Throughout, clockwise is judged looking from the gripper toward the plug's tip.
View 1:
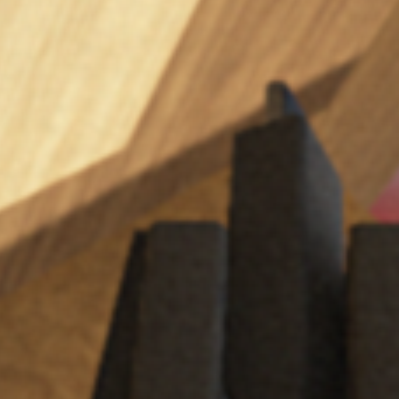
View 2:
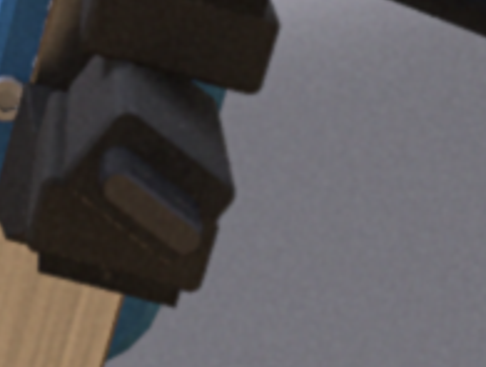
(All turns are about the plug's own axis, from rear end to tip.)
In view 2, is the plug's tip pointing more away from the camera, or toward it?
Toward
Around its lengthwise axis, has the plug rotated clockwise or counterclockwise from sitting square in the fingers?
Counterclockwise
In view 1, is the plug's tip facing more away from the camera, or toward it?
Away
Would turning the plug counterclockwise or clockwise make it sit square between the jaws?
Clockwise
